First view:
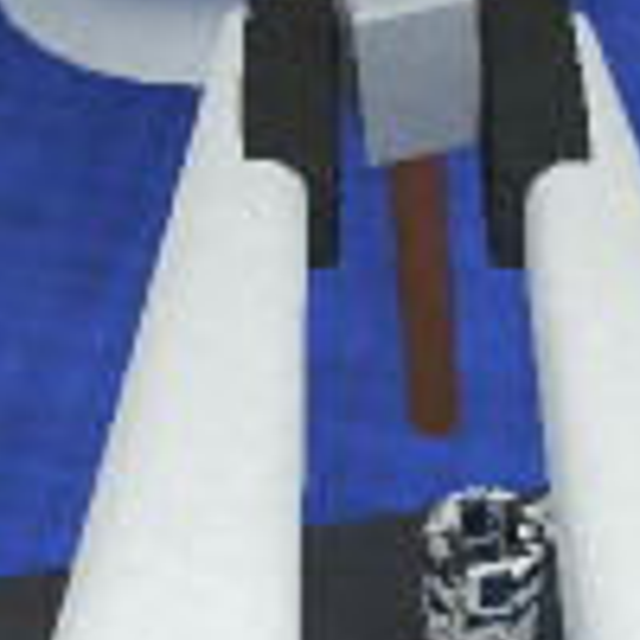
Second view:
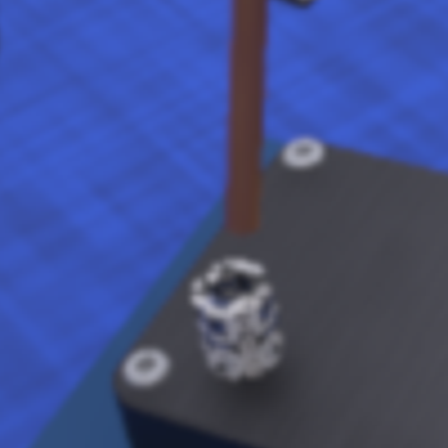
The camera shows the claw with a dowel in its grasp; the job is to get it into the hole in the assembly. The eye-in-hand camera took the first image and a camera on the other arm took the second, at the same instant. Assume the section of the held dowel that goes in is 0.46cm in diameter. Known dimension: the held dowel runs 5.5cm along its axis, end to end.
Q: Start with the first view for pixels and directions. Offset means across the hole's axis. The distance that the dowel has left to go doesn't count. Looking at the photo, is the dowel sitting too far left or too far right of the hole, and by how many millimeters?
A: Too far left, 5.0 mm
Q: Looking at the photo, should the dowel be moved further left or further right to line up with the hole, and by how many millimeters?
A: Further right, 5.0 mm
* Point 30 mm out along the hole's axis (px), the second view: (194, 118)
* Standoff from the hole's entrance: 14.3 mm
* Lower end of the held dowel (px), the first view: (435, 417)
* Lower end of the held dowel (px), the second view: (241, 225)
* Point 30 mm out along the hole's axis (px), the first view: (504, 286)
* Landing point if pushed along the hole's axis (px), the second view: (257, 302)
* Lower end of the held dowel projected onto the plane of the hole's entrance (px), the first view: (429, 528)
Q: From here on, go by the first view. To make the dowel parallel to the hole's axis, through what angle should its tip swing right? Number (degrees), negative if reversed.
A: -4
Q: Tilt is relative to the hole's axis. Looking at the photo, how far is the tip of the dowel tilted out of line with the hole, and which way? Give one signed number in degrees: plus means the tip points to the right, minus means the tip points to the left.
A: 4°
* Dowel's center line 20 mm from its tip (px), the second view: (246, 98)
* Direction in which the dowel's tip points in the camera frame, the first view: [0.06, 0.66, 0.75]
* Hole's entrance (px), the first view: (485, 530)
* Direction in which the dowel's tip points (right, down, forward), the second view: [-0.07, 0.82, 0.56]
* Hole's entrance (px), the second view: (230, 287)
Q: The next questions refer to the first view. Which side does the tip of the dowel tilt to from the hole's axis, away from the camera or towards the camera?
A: Away
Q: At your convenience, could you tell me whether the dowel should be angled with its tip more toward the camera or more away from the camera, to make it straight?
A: Toward
